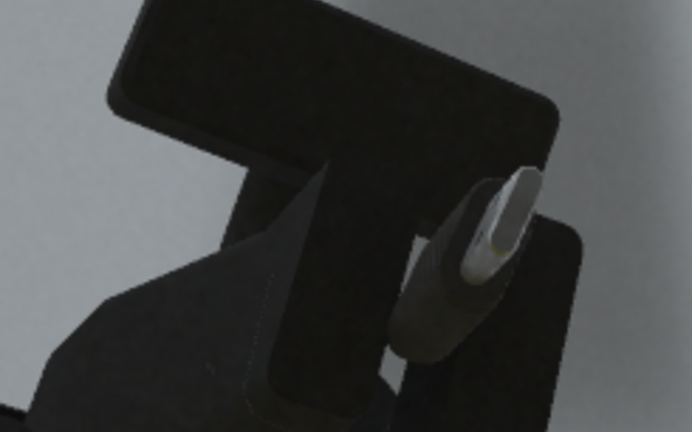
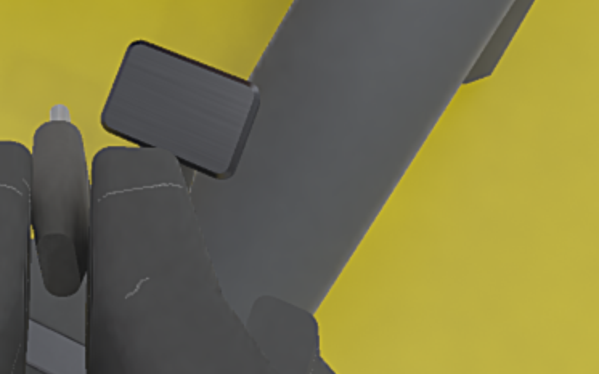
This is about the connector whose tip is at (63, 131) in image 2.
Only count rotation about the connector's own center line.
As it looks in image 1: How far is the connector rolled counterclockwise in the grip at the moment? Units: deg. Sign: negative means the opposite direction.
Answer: -11

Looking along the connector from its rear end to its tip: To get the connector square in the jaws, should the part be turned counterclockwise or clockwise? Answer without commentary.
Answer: clockwise
